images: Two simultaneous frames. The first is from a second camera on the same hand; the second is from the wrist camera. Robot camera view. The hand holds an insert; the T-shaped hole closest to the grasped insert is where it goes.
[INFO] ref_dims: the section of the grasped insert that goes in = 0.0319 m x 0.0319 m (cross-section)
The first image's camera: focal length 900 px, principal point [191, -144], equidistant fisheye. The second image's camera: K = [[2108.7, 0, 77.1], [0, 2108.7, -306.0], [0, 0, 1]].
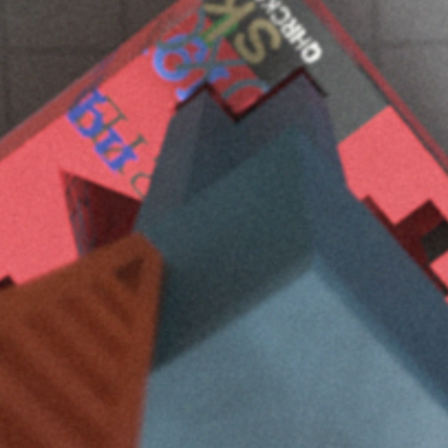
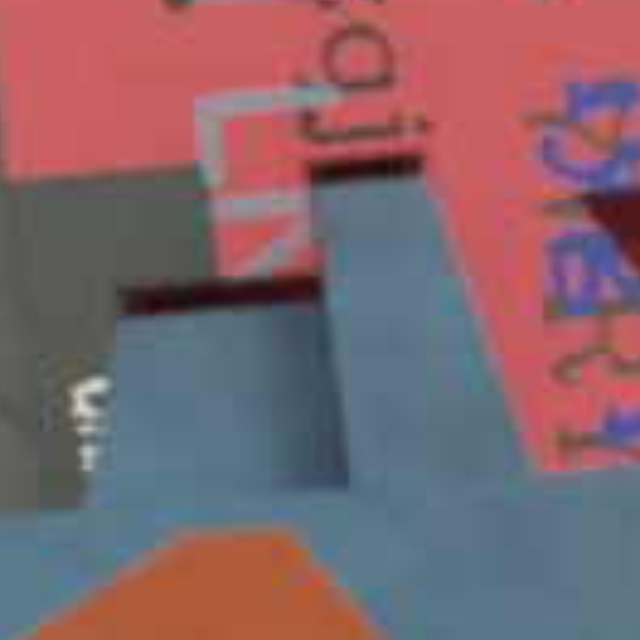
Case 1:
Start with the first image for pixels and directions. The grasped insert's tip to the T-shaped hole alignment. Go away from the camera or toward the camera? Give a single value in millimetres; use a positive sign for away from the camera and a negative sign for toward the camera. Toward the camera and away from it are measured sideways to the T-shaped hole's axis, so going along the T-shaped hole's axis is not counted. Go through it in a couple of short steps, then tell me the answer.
The first image: tip at [262, 128], T-shaped hole at [262, 118]
The second image: tip at [284, 351], T-shaped hole at [281, 327]
Let g be the gap along the axis, d the offset away from the first image's camera, and s the offset to the right in the first image
s ≈ -0.1 mm
In the first image it looks 2.4 mm out along the axis: 0.3 g + 0.95 d = 2.4
In the second image it looks 2.3 mm out along the axis: 0.3 g - 0.78 d - 0.55 s = 2.3
Solving: g = 7.7 mm, d = 0.1 mm
Answer: -0.1

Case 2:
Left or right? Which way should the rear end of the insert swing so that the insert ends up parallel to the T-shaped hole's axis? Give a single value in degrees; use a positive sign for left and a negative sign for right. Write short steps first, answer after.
Tip at [262, 128]
50 mm back along its center line: [264, 209]
If it were straight, that would be at [263, 208]
The difference has a component of 1.0 px right
At about 5.35 px/mm, that's 1.0 / 5.35 = 0.2 mm
Its rear end leans asin(0.2 / 50) = 0° that way
Answer: 0
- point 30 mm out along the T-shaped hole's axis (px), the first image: [262, 159]
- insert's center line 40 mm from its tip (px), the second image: [293, 510]
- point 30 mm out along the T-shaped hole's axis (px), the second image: [288, 432]
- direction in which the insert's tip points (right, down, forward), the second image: [0.08, -0.01, 1.00]
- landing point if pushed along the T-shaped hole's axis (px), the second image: [282, 327]
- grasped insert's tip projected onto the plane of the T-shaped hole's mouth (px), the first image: [262, 118]
